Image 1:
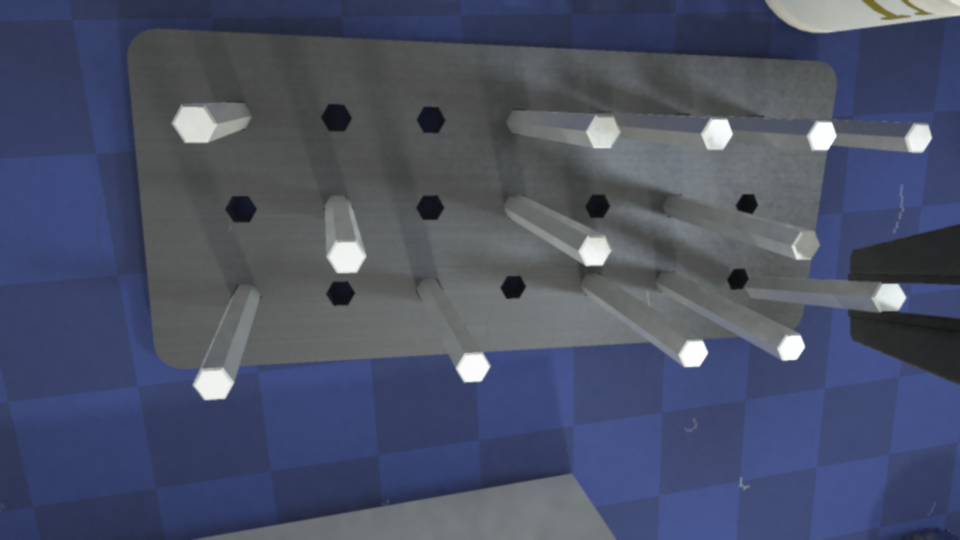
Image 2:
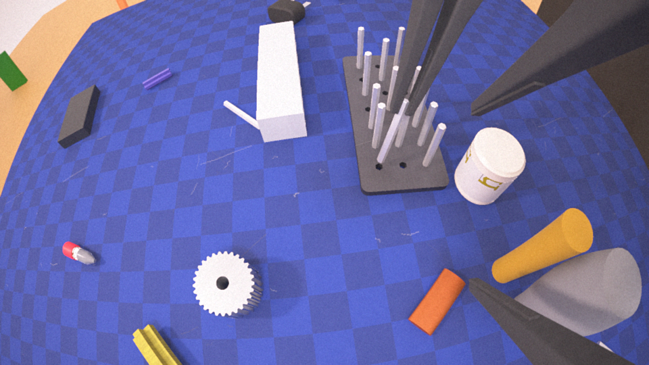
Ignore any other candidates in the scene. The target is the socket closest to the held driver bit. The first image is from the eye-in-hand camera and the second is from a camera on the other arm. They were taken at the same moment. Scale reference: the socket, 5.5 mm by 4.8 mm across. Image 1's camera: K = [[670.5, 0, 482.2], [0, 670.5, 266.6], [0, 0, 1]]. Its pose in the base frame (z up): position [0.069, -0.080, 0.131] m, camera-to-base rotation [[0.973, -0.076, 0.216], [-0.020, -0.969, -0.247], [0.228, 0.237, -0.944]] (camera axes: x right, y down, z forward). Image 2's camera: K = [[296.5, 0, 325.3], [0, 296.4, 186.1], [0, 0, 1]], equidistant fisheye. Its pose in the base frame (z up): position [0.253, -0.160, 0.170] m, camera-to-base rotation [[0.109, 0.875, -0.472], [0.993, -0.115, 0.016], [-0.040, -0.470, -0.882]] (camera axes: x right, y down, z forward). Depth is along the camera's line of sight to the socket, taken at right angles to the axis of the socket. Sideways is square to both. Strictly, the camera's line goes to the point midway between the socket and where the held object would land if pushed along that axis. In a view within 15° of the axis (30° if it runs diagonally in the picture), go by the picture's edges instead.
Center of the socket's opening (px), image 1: x=738, y=279
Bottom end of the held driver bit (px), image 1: x=756, y=287
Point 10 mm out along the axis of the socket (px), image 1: x=766, y=291
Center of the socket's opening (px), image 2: x=379, y=166
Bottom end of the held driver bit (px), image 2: x=380, y=160
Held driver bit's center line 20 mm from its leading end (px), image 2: x=390, y=136
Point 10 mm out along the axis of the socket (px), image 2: x=380, y=158
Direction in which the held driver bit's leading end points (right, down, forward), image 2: [-0.18, 0.66, 0.73]
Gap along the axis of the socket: 6.8 mm
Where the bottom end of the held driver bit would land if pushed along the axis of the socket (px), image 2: x=379, y=166
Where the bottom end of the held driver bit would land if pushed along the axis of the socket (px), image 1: x=737, y=279

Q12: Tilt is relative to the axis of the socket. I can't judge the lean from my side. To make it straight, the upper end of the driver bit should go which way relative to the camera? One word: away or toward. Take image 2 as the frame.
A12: toward

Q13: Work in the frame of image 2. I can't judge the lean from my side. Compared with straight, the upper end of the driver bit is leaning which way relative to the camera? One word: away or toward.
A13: away

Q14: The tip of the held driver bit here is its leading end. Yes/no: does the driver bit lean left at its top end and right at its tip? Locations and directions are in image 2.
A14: no

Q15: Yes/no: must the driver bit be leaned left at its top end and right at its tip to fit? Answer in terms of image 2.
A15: yes

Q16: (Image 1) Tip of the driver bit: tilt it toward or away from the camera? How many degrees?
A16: Toward, 18°

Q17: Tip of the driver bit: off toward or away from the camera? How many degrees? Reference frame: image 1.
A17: Away, 18°

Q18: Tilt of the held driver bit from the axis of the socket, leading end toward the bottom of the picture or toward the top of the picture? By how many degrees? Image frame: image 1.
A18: 8 degrees down

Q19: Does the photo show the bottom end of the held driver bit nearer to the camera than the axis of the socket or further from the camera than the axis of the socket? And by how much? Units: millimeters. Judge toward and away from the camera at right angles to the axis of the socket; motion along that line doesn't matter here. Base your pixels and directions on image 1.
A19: 0.2 mm nearer
